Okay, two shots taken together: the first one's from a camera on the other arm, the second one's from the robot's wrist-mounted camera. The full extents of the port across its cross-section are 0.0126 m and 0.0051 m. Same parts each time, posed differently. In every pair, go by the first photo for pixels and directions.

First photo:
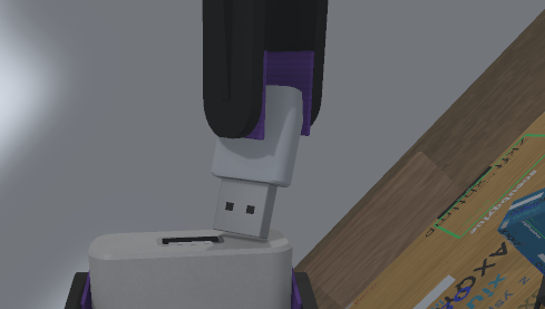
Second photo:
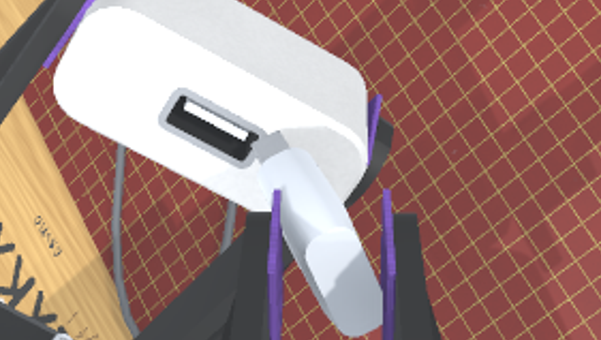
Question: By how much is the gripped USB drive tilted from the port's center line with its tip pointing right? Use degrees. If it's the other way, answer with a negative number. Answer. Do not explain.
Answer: -11

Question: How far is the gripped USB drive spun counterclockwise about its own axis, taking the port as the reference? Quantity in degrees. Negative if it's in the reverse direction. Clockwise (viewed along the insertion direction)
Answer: -38

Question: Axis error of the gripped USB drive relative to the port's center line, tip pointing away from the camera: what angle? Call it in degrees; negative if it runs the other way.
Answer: -14

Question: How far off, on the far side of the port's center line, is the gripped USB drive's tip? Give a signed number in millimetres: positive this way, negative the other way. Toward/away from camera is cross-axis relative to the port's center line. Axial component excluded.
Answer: 1.0

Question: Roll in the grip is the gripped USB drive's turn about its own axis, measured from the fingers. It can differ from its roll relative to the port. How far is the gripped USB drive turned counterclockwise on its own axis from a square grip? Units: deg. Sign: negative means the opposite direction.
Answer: 22
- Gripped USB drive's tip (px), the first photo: (239, 234)
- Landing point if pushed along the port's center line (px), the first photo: (239, 238)
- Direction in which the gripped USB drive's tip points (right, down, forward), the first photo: [-0.18, 0.98, 0.07]

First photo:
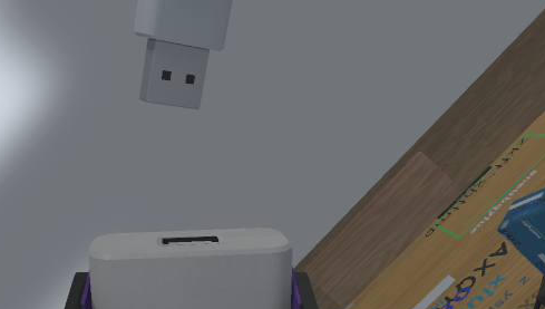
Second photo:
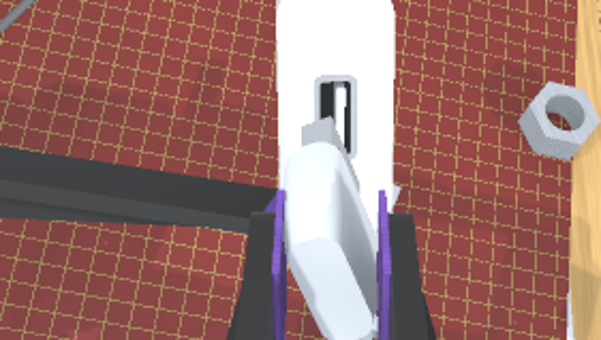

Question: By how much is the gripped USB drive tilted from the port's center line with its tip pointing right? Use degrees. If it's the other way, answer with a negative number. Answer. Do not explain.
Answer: -11

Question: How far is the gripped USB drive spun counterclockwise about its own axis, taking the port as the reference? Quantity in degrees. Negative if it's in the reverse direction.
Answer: 21

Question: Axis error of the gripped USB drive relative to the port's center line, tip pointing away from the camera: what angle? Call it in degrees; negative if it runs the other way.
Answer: 2

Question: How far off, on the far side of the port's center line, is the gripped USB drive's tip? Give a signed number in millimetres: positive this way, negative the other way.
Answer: -2.2

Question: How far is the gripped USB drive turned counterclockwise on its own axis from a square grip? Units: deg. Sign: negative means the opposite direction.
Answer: 21
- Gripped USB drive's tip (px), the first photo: (169, 104)
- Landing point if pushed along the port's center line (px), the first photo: (173, 243)
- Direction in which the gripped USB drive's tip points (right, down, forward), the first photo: [-0.17, 0.93, 0.33]

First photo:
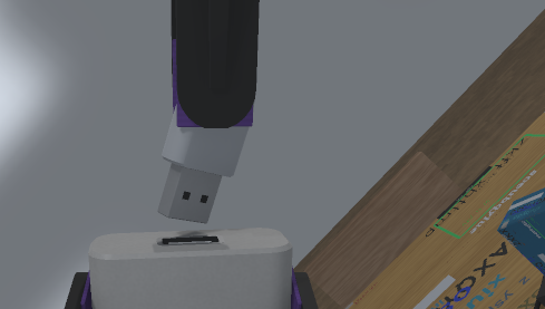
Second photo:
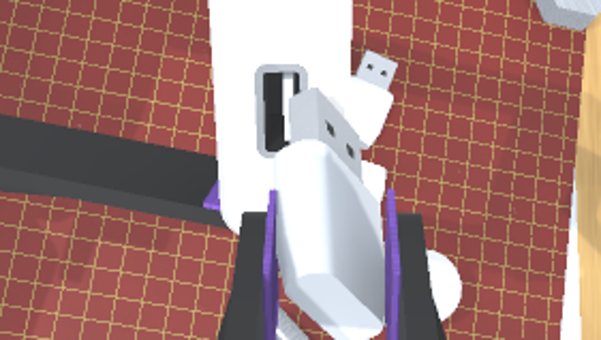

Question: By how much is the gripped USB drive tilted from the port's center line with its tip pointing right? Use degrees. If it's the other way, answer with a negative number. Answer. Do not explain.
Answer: -18

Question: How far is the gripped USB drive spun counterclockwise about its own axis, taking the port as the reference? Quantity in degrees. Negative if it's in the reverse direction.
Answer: 32

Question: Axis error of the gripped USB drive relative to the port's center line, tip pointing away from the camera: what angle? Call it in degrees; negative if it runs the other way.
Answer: -3

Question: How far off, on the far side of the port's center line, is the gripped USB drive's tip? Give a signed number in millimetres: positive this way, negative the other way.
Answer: 5.9

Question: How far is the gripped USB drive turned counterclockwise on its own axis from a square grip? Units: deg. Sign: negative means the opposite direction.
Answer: 31
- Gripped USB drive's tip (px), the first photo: (182, 218)
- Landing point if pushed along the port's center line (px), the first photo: (182, 233)
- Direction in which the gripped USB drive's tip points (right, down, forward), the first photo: [-0.29, 0.92, 0.25]

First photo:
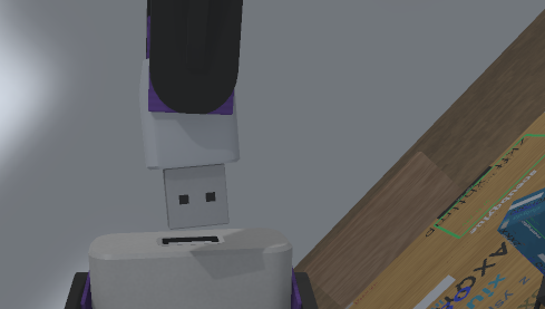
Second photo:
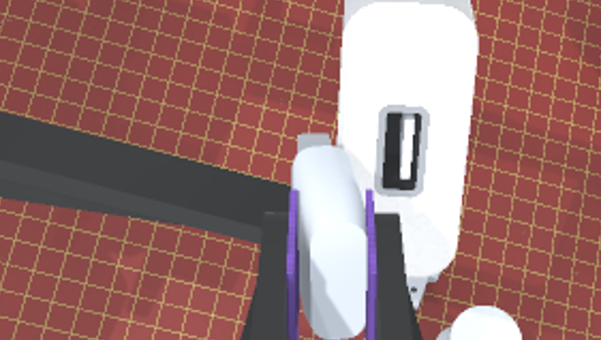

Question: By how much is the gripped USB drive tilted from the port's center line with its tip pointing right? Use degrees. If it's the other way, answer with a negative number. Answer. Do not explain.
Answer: 4

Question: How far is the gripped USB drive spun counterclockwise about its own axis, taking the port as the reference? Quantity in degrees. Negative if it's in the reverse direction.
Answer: 2

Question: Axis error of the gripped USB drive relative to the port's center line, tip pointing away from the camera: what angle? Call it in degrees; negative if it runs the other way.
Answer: -8

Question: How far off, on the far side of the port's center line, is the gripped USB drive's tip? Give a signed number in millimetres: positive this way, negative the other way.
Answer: -12.6

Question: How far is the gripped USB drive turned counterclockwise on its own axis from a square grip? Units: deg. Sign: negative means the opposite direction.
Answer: 0
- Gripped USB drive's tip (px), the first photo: (198, 225)
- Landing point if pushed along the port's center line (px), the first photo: (198, 256)
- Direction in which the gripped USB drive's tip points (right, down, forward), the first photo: [0.09, 0.98, 0.18]

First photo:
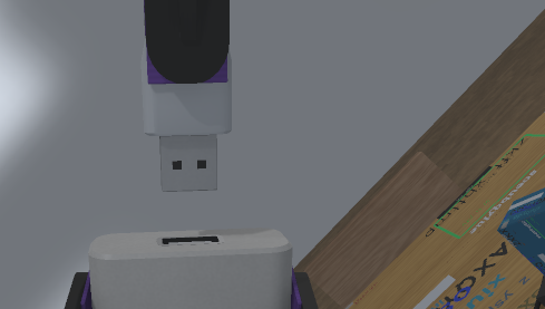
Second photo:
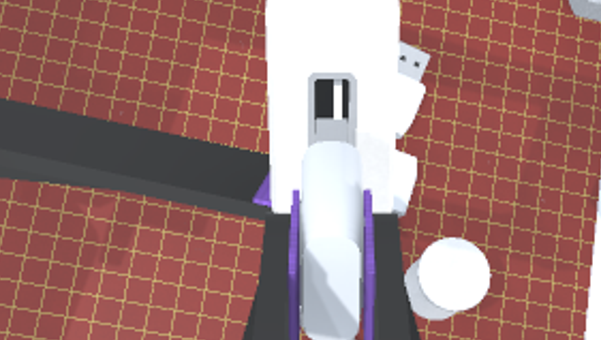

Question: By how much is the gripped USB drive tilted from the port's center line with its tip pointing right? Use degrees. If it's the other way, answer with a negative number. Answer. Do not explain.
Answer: 0

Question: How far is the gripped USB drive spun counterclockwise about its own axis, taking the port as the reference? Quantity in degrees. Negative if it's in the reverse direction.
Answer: 0

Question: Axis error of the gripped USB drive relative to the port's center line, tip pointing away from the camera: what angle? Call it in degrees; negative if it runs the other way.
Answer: 0

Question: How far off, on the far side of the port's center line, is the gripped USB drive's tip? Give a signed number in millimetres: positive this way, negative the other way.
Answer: 0.0

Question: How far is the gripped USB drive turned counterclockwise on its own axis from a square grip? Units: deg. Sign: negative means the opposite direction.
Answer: 0
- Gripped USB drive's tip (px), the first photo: (189, 189)
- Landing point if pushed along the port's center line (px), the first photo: (190, 240)
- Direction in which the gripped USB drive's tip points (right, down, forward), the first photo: [0.02, 0.95, 0.31]
